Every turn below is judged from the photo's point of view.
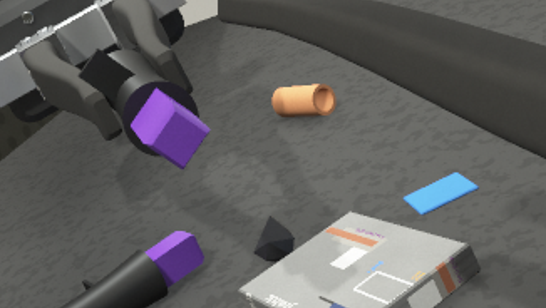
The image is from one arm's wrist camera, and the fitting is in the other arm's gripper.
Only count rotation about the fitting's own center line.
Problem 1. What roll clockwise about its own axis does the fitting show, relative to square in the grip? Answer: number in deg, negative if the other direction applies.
-26
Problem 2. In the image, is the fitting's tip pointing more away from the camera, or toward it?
Toward
